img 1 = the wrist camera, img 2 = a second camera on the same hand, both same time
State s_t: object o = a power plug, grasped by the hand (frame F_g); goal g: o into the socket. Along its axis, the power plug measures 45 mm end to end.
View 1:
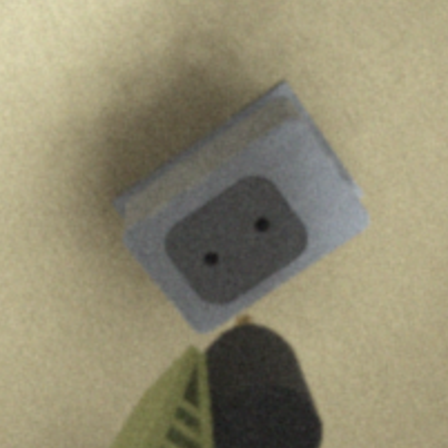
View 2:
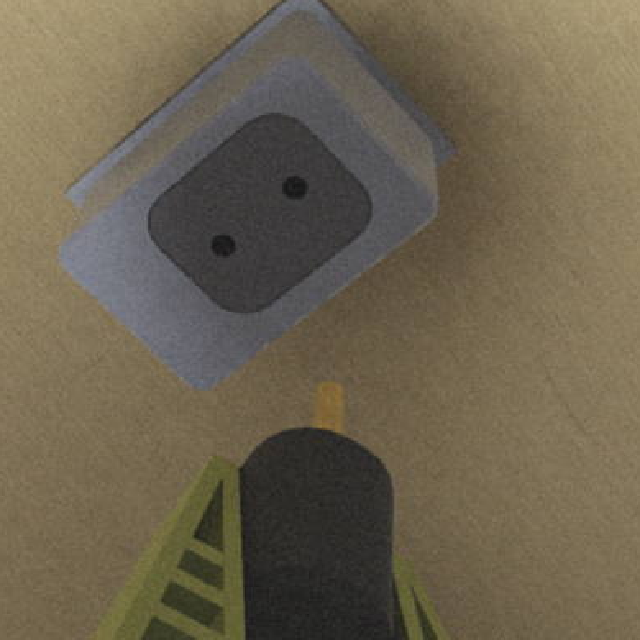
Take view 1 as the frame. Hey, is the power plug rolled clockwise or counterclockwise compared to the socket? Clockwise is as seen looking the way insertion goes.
counterclockwise

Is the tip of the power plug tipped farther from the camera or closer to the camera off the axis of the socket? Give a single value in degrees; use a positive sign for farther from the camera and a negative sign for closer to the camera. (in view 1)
2

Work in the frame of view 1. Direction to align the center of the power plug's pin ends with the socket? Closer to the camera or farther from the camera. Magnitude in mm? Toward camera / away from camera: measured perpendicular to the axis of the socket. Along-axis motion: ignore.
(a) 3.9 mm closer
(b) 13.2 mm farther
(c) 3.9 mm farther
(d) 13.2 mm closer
c

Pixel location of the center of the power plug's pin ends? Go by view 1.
(216,353)

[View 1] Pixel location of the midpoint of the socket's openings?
(236,241)

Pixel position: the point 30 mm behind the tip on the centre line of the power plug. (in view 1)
(230,425)

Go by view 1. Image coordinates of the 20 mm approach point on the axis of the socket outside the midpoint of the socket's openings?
(243,268)

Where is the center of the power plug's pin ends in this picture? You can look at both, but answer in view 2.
(293,436)

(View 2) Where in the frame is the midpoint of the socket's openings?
(258,217)

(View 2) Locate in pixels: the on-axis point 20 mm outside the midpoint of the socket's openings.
(249,265)

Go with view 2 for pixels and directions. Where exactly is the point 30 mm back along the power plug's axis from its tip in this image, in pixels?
(275,588)

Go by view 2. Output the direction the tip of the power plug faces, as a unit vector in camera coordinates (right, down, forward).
[0.08, -0.44, 0.89]

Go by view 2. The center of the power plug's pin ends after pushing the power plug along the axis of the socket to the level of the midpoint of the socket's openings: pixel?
(315,221)

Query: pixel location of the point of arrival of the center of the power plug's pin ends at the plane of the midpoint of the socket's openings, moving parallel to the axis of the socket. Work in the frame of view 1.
(201,236)
